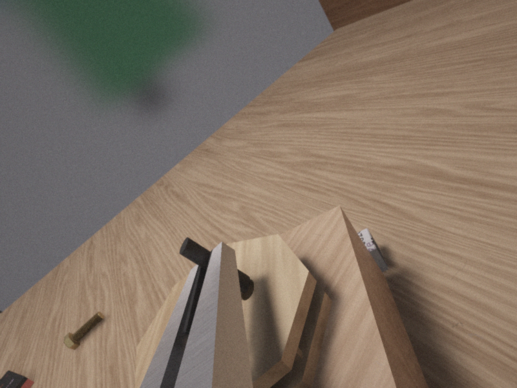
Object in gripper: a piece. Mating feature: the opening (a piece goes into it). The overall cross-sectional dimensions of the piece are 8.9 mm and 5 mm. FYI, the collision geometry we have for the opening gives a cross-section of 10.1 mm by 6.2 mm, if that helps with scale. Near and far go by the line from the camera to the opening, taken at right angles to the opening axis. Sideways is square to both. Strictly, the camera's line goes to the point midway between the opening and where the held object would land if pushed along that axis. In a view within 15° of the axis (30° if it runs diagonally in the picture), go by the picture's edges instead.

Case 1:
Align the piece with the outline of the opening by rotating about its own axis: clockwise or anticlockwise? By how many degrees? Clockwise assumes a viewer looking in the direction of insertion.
1 deg anticlockwise
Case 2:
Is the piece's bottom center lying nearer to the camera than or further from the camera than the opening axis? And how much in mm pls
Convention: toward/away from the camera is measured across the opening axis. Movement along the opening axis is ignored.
1.9 mm further
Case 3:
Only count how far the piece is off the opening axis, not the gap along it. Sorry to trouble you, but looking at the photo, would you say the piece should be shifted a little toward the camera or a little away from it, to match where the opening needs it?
toward
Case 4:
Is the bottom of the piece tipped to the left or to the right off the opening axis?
right
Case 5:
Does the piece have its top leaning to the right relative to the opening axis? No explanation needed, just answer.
no
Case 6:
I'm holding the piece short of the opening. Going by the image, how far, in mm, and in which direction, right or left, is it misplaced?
1.1 mm, right
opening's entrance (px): (247, 289)
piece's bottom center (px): (246, 284)
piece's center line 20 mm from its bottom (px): (207, 259)
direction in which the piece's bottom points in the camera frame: [0.75, 0.57, 0.34]
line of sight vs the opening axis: 55 deg
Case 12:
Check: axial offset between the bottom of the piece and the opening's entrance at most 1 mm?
yes
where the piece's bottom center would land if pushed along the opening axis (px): (247, 285)
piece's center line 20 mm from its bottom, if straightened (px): (216, 252)
